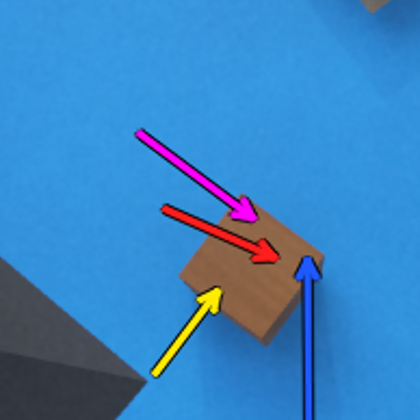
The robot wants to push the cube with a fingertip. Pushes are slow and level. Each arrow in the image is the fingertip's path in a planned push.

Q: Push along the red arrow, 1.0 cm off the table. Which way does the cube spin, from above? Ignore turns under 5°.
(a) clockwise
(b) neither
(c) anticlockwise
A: a
